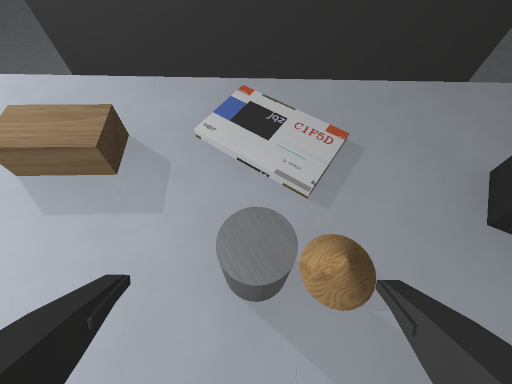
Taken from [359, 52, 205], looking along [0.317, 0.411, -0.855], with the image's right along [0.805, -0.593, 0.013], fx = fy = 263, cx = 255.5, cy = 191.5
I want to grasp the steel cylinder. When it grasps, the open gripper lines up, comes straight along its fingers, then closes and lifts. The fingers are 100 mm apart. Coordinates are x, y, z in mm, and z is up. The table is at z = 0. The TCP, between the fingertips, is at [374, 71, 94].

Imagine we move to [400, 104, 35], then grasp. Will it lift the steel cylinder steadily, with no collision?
Yes

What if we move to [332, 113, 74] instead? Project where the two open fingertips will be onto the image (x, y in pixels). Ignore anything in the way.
[31, 269] and [235, 273]

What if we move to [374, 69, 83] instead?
[142, 288] and [367, 292]
